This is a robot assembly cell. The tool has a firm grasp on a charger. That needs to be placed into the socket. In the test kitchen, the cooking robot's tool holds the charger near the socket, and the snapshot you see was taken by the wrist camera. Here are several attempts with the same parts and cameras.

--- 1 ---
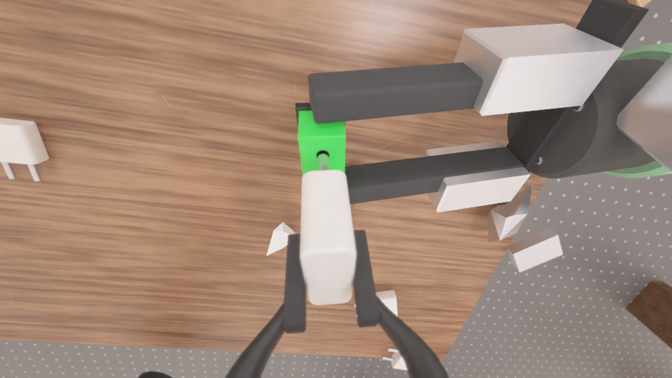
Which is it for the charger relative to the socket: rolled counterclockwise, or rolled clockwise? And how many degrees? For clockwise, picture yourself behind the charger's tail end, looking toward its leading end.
0°
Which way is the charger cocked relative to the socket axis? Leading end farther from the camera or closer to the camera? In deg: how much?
0°
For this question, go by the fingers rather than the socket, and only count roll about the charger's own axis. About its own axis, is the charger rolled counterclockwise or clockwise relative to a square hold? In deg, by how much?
0°
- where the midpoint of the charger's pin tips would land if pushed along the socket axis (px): (323, 171)

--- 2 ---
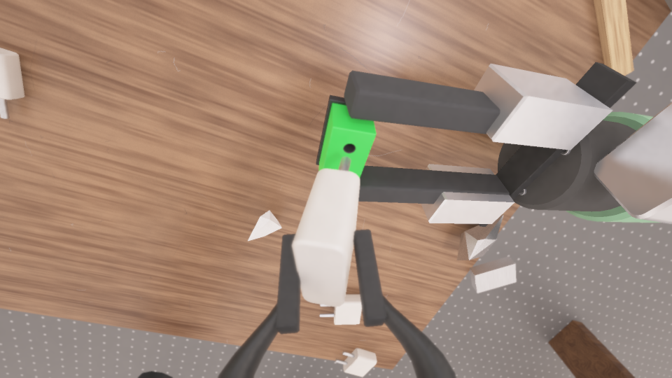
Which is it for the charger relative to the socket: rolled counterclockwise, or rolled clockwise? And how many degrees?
counterclockwise, 12°
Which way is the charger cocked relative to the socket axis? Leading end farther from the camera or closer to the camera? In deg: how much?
farther, 3°
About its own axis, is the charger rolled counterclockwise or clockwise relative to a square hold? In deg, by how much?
0°
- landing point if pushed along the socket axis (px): (344, 164)

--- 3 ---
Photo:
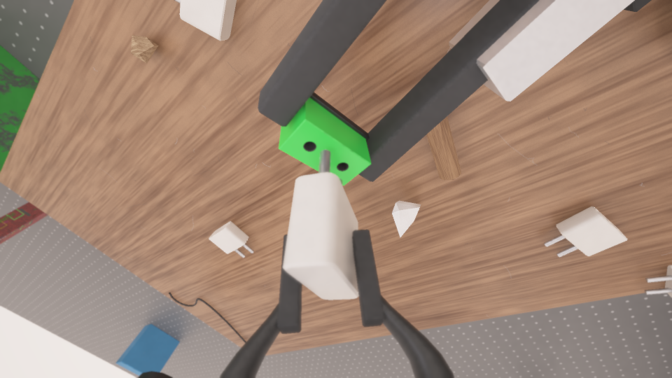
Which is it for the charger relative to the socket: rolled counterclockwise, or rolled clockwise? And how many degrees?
clockwise, 33°
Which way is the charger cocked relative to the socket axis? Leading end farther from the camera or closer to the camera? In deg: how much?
closer, 8°
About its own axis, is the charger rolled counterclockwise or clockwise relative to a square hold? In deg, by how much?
counterclockwise, 16°
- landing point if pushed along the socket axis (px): (331, 157)

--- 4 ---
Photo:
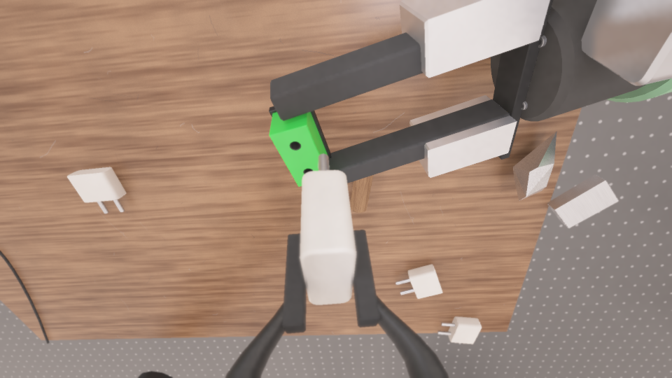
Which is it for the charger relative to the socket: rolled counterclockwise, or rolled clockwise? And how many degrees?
clockwise, 15°
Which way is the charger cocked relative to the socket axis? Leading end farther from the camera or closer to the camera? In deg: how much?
0°
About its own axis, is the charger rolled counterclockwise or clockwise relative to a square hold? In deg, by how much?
0°
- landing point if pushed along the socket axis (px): (322, 143)
